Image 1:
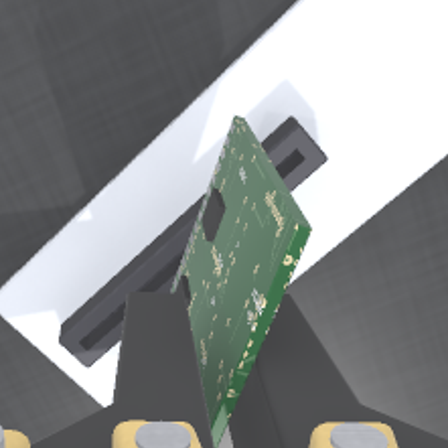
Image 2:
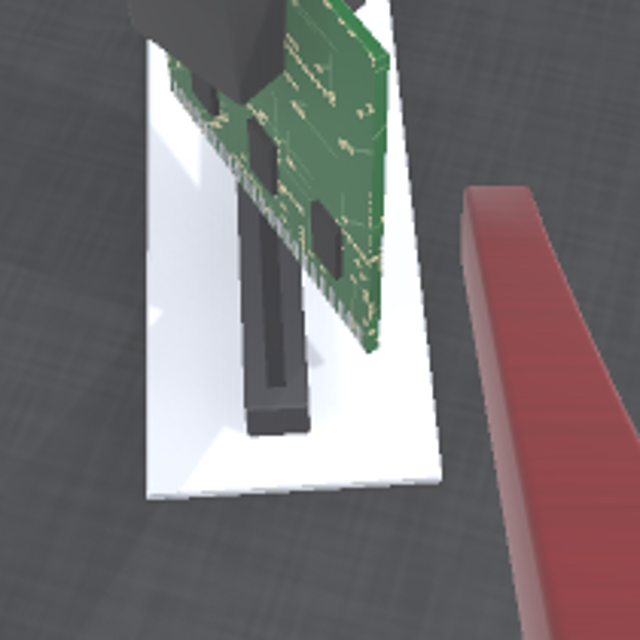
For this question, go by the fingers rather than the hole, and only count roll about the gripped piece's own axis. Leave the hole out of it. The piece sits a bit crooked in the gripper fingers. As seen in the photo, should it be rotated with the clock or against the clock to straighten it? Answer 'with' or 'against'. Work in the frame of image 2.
against

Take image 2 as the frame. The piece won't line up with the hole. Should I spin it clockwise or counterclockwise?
Spin it 28.8° clockwise.
